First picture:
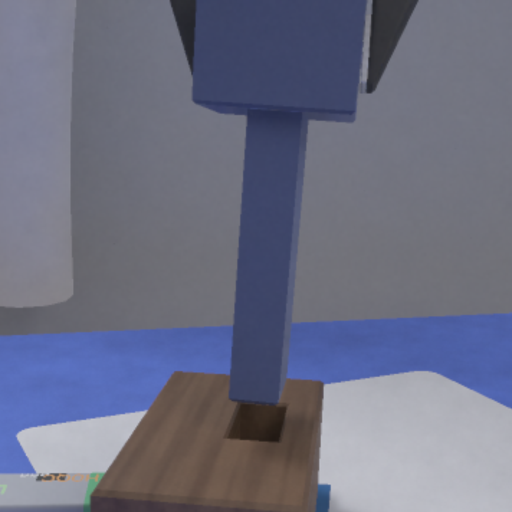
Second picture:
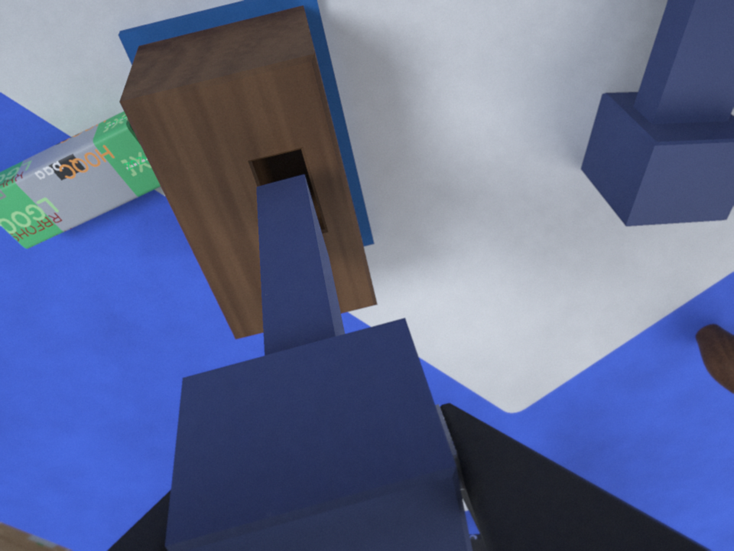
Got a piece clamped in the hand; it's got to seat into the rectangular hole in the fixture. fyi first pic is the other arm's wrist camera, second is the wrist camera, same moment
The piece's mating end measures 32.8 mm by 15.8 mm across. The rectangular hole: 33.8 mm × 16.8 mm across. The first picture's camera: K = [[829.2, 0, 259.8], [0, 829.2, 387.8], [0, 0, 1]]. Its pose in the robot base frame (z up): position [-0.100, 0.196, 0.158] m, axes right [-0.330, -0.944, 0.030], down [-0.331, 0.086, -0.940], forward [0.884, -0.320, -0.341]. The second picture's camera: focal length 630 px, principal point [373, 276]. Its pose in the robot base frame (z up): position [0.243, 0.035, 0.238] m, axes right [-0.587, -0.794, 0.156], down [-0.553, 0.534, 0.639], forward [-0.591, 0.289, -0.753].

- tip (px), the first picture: [259, 391]
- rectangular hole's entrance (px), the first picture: [258, 419]
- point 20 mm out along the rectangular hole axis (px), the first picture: [260, 364]
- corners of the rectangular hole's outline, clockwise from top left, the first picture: [241, 400], [287, 404], [278, 441], [226, 437]
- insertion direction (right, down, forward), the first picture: [-0.03, 0.94, 0.34]
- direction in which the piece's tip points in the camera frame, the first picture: [-0.07, 0.96, 0.26]
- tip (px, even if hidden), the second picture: [294, 221]
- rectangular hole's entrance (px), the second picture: [290, 198]
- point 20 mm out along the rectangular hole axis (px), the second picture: [293, 232]
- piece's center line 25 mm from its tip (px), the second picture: [299, 262]
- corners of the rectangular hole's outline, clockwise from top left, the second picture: [251, 162], [301, 150], [325, 230], [280, 241]
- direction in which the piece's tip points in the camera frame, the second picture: [-0.17, -0.57, 0.81]
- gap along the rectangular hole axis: 0.011 m
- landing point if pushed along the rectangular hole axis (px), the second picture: [292, 203]
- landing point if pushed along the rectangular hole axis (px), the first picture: [258, 422]
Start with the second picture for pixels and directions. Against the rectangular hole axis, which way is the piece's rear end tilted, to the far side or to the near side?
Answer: near side
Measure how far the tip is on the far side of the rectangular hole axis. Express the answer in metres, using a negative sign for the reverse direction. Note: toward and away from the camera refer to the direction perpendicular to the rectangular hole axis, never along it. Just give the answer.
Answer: 0.002
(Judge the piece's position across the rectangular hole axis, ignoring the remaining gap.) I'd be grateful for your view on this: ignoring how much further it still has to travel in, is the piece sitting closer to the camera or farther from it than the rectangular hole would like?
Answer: farther
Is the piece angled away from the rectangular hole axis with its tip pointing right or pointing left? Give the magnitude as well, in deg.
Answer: 1° left
